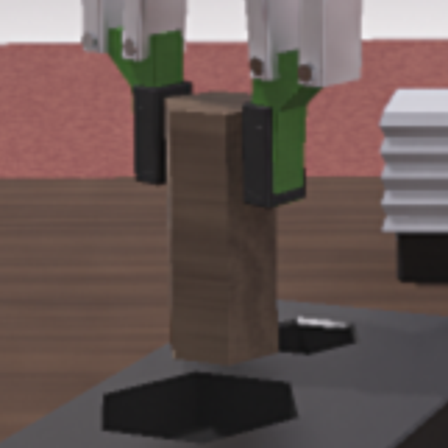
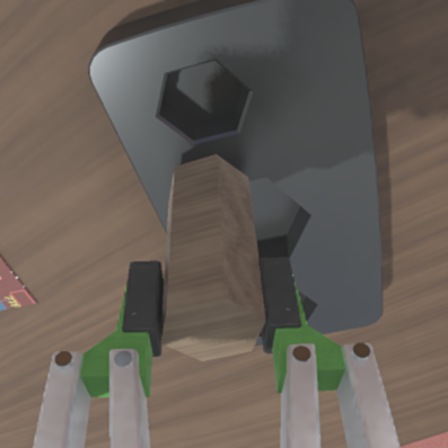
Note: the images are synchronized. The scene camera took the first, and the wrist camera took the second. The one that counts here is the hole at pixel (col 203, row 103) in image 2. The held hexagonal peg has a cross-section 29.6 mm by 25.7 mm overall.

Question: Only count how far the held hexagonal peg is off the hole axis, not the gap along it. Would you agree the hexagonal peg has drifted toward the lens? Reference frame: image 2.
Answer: No
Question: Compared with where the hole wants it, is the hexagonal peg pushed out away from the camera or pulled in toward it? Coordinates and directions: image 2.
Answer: Pushed out
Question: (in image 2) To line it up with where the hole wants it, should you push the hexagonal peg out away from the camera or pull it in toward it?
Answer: Pull in
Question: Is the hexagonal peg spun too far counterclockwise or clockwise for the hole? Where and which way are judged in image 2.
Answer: Counterclockwise
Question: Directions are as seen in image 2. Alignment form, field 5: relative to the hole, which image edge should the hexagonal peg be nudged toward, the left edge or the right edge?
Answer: Left edge
